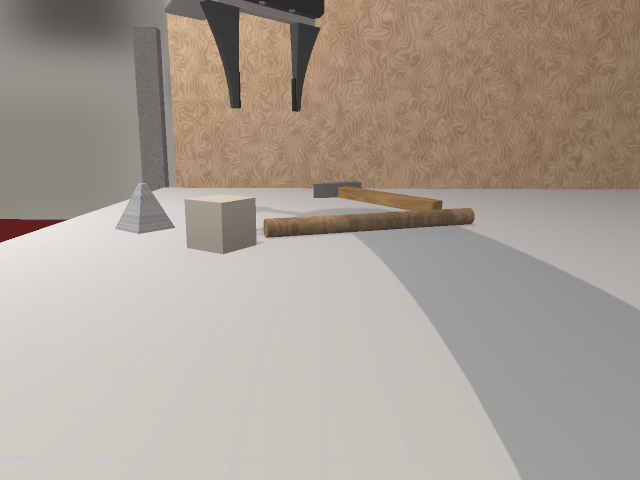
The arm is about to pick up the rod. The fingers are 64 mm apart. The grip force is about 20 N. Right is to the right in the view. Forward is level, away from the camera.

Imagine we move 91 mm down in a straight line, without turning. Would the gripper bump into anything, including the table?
Yes
